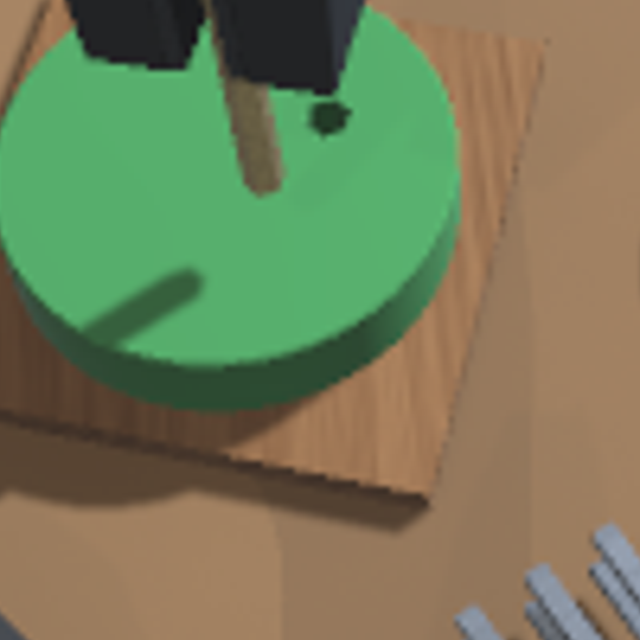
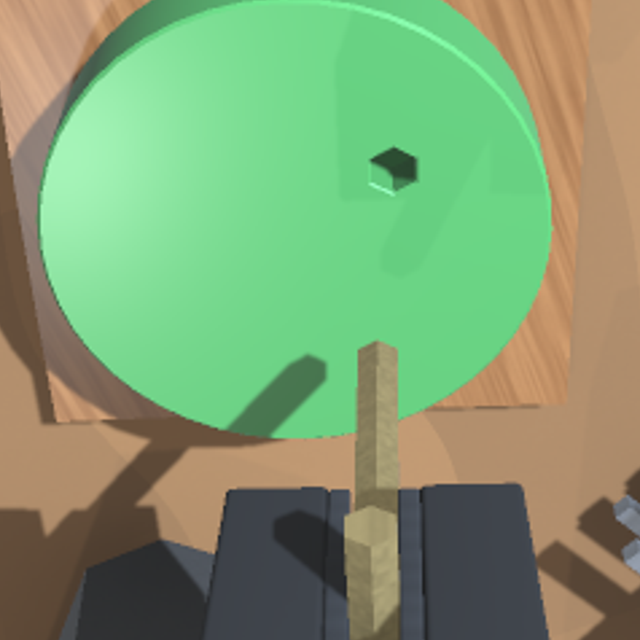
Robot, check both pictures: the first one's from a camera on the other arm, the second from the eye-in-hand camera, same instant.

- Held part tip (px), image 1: (264, 181)
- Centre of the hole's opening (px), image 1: (326, 117)
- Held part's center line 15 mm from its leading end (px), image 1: (246, 96)
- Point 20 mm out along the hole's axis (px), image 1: (313, 5)
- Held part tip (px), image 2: (377, 356)
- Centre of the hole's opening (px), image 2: (393, 171)
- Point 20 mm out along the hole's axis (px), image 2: (398, 283)
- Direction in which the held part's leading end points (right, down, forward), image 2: [-0.07, -0.66, 0.74]
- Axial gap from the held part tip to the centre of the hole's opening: 9.5 mm
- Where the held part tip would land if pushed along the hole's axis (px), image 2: (376, 302)
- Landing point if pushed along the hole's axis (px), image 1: (273, 230)
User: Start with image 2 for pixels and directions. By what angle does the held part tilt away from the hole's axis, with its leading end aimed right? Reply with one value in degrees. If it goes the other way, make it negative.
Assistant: 1
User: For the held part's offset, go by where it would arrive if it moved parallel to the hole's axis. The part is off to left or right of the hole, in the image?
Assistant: Left
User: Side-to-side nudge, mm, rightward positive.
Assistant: 2.1 mm
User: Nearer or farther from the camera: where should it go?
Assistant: nearer
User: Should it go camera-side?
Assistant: Yes.
